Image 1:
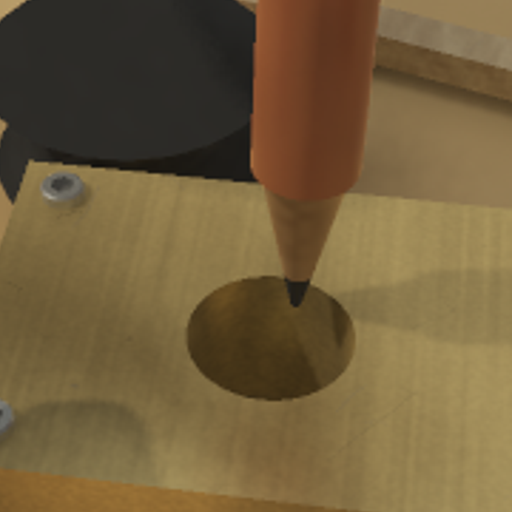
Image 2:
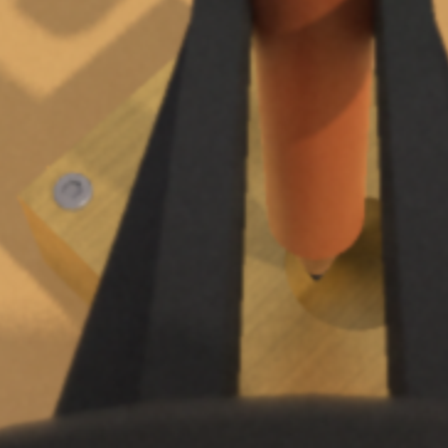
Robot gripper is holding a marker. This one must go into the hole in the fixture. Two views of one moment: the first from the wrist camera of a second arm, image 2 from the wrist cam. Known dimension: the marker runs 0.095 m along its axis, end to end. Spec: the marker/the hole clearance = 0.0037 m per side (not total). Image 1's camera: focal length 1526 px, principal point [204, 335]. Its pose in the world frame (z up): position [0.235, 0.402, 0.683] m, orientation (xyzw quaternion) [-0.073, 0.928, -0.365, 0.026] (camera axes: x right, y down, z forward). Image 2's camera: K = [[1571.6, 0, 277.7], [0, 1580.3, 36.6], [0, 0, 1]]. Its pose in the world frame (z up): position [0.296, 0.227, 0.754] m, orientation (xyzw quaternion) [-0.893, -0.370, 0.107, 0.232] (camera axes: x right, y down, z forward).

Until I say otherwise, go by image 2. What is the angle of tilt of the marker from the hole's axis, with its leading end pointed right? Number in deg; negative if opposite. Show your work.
Leading end at [316, 277]
50 mm back along its center line: [314, 102]
If it were straight, that would be at [316, 102]
The difference has a component of 2.8 px left
At about 9.56 px/mm, that's 2.8 / 9.56 = 0.3 mm
Its rear end leans asin(0.3 / 50) = 0° that way
Answer: 0
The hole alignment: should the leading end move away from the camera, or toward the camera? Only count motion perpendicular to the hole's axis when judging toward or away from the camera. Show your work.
Image 2: leading end at [316, 277], hole at [356, 261]
Image 1: leading end at [295, 303], hole at [270, 336]
Let g be the gap along the axis, d the offset away from image 2's camera, and s the offset to the right in image 2
s ≈ -5.2 mm
In image 2 it looks -2.4 mm out along the axis: 0.37 g + 0.93 d + 0.03 s = -2.4
In image 1 it looks 3.8 mm out along the axis: 0.68 g - 0.58 d - 0.45 s = 3.8
Solving: g = 0.1 mm, d = -2.4 mm
Answer: Away
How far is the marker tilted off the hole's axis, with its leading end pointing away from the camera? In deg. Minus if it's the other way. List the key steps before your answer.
If it were straight, the marker would be seen about 21° from end-on
It's seen about 21° from end-on
Its rear end leans 21 - 21 = 0°
Answer: 0
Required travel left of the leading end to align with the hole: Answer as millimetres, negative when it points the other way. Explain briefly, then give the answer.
Leading end at [316, 277], hole at [356, 261]
Gap along the axis ≈ 0.2 mm
Pushed straight in, it lands at [316, 277]
Its miss has a component of 39.3 px left
Scale that way ≈ 7.55 px/mm
Offset = 39.3 / 7.55 = 5.2 mm
Answer: -5.2
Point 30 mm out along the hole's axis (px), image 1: [281, 127]
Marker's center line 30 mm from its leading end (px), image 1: [311, 93]
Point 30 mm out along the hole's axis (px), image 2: [362, 165]
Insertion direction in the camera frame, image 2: [0.02, 0.49, 0.87]
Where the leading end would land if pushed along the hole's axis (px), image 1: [295, 304]
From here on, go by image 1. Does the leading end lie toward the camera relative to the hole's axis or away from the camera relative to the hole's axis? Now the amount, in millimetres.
Away, 5.1 mm
